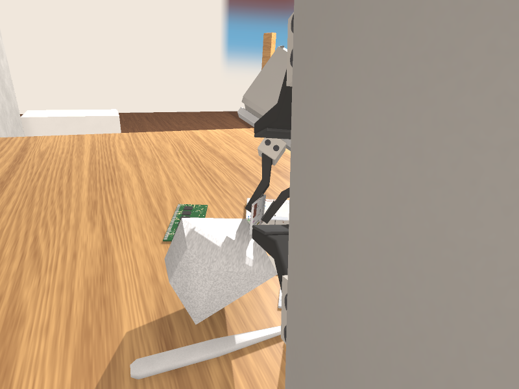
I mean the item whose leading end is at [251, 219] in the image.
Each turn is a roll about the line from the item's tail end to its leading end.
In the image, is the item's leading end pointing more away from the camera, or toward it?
toward
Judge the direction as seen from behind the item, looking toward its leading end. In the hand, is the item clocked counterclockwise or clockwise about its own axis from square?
clockwise
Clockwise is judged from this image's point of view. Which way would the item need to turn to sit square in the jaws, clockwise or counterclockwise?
clockwise
